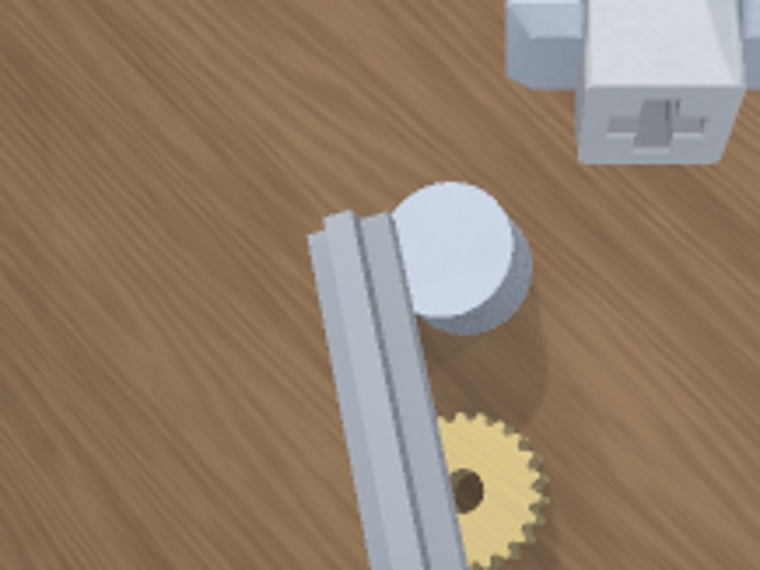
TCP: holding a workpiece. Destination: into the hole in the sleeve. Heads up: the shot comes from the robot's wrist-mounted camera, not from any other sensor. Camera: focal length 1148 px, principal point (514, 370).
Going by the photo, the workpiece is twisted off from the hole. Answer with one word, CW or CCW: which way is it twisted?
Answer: CCW
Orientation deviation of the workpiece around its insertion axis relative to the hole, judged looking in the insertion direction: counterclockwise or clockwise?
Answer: counterclockwise
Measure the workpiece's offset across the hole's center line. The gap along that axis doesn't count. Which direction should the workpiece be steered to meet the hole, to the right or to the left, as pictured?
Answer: It should be steered to the right.
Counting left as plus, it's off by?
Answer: 26.0 mm
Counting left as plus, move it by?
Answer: -26.0 mm
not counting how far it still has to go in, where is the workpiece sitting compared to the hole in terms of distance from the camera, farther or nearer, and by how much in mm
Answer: farther, 8.9 mm
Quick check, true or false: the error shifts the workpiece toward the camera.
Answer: False
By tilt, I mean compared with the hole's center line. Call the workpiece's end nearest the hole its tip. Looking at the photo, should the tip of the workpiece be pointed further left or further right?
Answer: It should be pointed further right.
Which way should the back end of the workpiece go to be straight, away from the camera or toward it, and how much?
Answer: Toward the camera, 3 degrees.
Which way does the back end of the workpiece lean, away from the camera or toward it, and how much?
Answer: Away from the camera, 3 degrees.
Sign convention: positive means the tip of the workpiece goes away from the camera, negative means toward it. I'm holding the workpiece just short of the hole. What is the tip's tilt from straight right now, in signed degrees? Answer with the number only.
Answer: -3
